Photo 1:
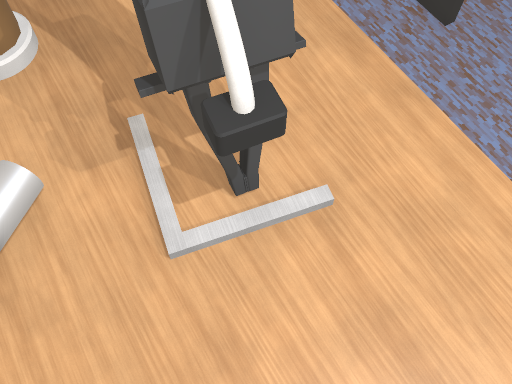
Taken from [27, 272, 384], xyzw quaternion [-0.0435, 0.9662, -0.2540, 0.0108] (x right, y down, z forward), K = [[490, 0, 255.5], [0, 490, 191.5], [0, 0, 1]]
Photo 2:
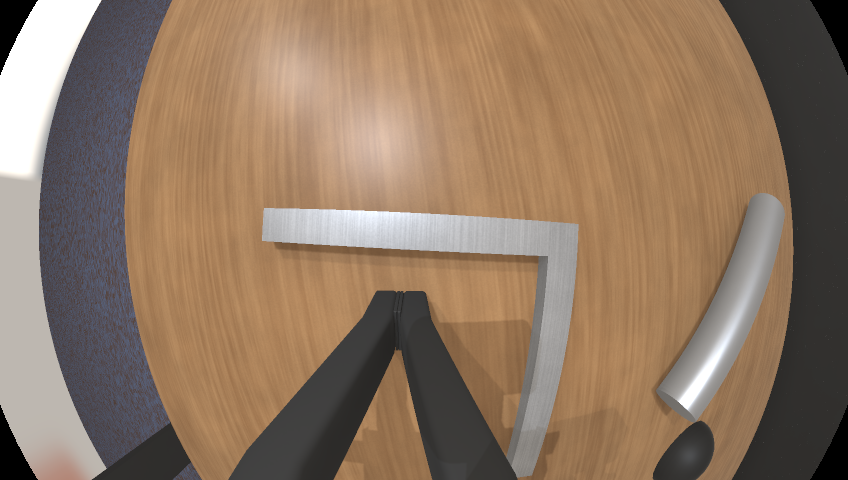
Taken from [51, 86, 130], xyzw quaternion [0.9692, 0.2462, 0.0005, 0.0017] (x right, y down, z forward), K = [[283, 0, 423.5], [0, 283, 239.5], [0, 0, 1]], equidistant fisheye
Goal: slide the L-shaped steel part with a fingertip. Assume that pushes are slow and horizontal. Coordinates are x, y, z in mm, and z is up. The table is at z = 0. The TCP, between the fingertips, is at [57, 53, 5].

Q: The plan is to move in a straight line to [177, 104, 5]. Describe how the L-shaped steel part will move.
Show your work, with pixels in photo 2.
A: The push goes from [401, 310] to [634, 319].
In photo 2, it goes mostly right.
The center of mass is at [483, 312].
The push's line passes through the center of mass.
Pushing right, through the center of mass, slides it with almost no turn.
Answer: It slides along with almost no turn.

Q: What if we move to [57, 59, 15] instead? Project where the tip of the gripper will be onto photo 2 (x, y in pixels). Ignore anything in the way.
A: [405, 304]
